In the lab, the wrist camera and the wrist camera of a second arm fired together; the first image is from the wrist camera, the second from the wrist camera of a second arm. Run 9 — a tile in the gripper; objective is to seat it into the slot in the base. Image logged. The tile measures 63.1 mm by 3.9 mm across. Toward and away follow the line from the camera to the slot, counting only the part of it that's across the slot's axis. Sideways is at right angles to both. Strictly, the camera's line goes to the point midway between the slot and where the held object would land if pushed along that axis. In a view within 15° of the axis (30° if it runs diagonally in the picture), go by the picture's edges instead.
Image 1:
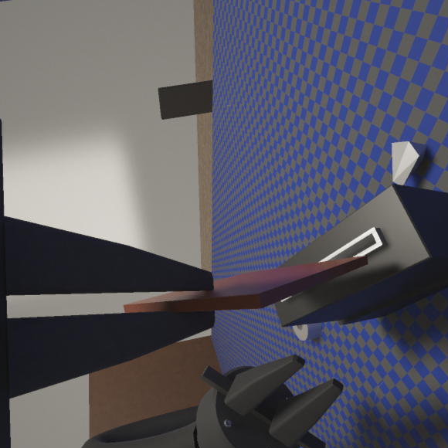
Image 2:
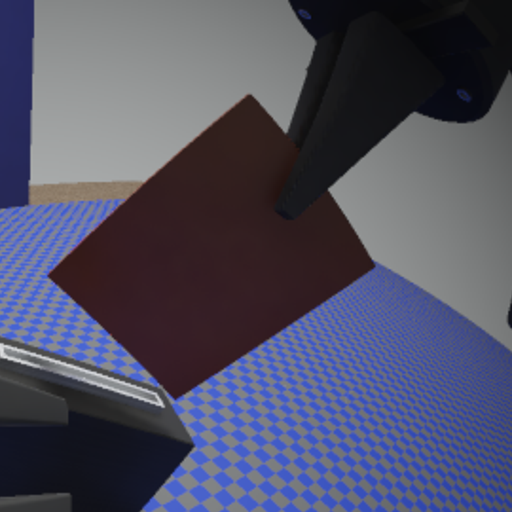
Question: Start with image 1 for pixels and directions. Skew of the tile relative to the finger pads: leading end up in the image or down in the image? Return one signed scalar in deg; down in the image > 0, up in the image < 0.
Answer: -11
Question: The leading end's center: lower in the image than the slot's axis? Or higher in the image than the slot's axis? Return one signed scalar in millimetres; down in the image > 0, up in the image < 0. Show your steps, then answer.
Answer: Leading end at (298, 268), slot at (320, 270)
Gap along the axis ≈ 17.4 mm
Pushed straight in, it lands at (322, 268)
Its miss has a component of 1.9 px up in the image
Scale that way ≈ 1.89 px/mm
Offset = 1.9 / 1.89 = 1.0 mm
Answer: -1.0
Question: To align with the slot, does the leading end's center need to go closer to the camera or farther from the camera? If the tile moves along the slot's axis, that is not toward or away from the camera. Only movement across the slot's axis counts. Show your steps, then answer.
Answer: Image 1: leading end at (298, 268), slot at (320, 270)
Image 2: leading end at (116, 337), slot at (87, 376)
Let g be the gap along the axis, d the offset away from image 1's camera, and s the offset downward in image 1
s ≈ -1.0 mm
In image 1 it looks 10.1 mm out along the axis: 0.65 g + 0.76 d = 10.1
In image 2 it looks 16.4 mm out along the axis: 0.91 g - 0.03 d - 0.41 s = 16.4
Solving: g = 17.5 mm, d = -1.7 mm
Answer: farther
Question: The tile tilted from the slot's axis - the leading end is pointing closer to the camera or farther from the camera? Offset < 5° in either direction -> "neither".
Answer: farther
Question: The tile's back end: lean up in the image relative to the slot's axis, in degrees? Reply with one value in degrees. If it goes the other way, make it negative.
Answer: -8
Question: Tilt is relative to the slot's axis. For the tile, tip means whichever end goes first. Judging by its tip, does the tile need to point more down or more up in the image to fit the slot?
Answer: down
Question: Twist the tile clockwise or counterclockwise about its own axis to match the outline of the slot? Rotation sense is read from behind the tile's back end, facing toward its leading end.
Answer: counterclockwise
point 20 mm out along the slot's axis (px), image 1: (292, 271)
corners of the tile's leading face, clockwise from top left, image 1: (246, 272), (367, 255), (368, 264), (247, 279)
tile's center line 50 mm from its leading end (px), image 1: (240, 286)
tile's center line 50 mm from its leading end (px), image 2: (231, 247)
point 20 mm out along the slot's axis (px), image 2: (115, 330)
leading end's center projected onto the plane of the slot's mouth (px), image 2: (92, 377)
